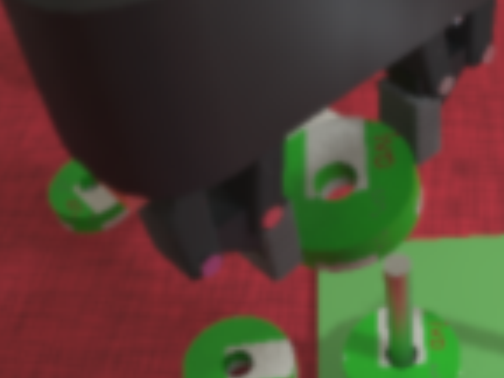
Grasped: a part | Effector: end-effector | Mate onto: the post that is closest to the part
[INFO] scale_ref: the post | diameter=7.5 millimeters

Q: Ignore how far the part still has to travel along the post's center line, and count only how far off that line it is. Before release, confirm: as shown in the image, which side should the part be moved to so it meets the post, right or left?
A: Right

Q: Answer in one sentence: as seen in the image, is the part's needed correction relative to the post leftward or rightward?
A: Its needed correction is rightward.

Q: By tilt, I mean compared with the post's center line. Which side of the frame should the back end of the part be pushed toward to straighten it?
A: Right

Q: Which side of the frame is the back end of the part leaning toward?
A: Left

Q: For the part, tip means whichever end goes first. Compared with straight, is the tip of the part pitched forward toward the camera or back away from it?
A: The tip is pitched back away from the camera.

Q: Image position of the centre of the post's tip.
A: (397, 264)

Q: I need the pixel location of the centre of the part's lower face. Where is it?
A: (345, 204)

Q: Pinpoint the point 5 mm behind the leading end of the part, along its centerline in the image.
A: (340, 192)

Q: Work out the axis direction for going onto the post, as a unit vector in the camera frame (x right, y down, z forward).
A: [0.01, 0.56, 0.83]

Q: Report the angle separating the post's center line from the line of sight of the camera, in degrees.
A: 37 degrees

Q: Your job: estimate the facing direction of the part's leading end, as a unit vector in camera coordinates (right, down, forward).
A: [0.15, 0.43, 0.89]

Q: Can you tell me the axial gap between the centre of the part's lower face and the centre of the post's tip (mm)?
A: 26.5 mm

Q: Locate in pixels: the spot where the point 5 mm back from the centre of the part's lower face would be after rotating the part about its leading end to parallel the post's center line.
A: (343, 189)

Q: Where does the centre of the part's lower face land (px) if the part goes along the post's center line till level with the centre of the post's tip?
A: (353, 272)
